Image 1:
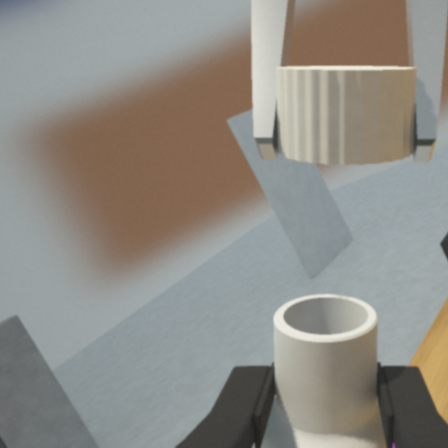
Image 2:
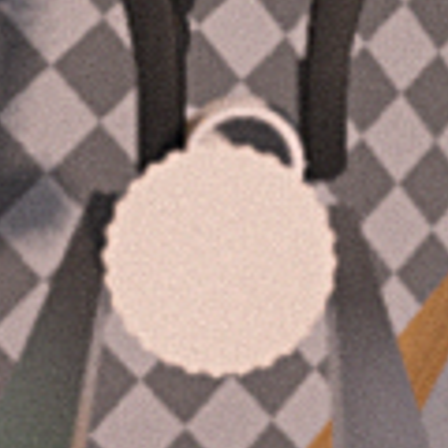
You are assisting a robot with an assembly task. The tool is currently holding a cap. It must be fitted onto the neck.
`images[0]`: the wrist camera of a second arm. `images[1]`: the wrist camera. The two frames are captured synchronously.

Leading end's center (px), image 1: [345, 150]
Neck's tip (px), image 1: [325, 314]
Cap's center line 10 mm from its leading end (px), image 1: [345, 96]
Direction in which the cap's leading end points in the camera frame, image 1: [0.00, 0.97, 0.23]
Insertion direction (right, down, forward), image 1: [0.00, 0.99, 0.16]
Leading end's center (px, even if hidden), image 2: [220, 258]
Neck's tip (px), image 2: [243, 164]
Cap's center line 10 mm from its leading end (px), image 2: [220, 258]
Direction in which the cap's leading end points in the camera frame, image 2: [-0.02, 0.07, 1.00]
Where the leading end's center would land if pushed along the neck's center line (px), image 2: [219, 243]
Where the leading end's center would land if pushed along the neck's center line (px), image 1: [345, 287]
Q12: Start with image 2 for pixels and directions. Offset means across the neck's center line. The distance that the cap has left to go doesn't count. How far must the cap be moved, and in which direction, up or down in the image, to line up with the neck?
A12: 11.8 mm up
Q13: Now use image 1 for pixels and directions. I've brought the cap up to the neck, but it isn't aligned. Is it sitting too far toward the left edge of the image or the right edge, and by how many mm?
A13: The right edge, 3.5 mm
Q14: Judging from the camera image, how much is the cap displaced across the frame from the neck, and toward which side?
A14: 3.5 mm toward the right
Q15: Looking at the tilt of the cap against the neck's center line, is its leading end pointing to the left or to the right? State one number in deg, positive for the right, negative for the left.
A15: 0
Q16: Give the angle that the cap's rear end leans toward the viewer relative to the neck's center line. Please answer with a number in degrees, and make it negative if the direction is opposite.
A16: 4
